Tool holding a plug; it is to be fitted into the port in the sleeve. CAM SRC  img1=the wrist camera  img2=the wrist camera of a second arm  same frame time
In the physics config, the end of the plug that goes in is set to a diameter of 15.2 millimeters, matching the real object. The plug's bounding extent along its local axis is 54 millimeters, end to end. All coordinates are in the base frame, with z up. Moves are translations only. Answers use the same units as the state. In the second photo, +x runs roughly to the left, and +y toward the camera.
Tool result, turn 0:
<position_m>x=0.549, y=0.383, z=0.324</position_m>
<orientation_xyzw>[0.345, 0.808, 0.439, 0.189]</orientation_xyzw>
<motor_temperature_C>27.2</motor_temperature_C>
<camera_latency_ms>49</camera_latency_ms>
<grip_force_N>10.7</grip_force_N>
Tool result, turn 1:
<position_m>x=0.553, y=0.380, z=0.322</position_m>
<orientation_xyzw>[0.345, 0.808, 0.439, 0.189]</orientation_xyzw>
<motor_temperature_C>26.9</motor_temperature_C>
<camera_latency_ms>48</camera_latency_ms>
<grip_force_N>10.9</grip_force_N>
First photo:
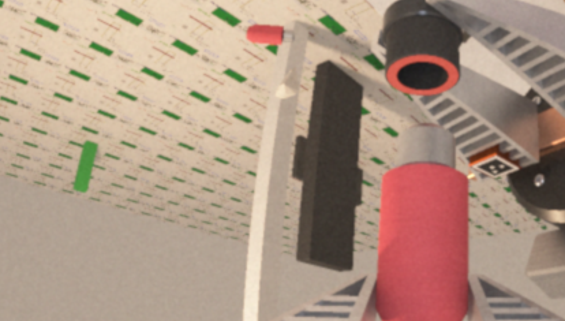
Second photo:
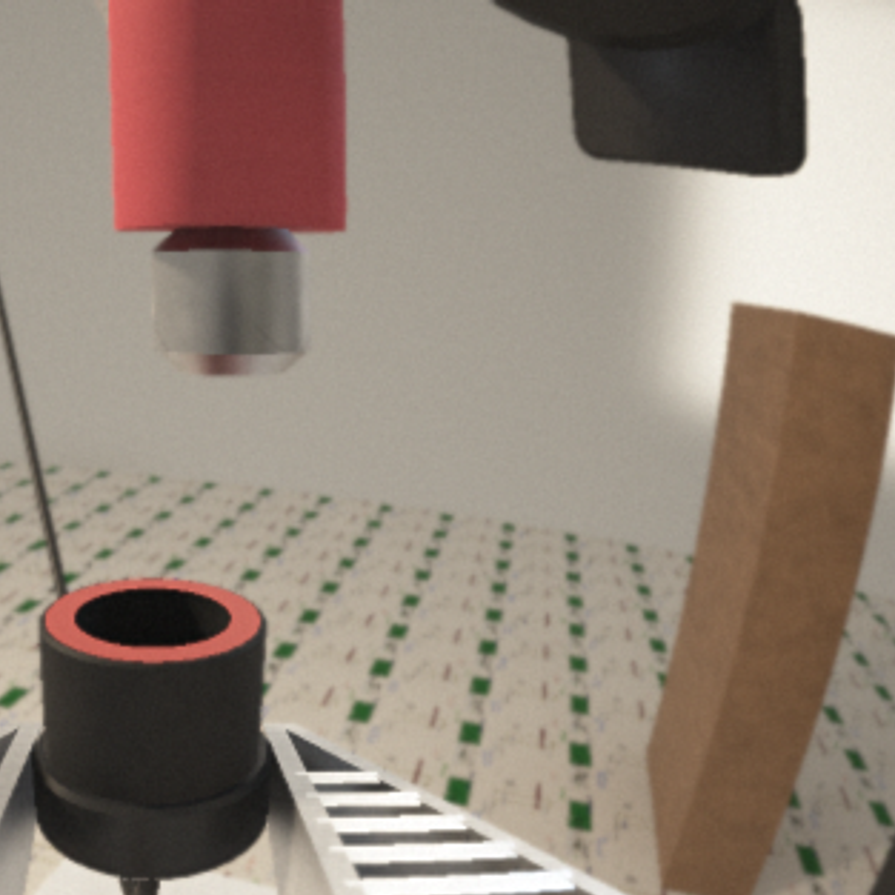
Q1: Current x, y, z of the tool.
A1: x=0.553, y=0.380, z=0.322
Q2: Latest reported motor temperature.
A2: 26.9 C
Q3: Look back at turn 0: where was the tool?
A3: x=0.549, y=0.383, z=0.324
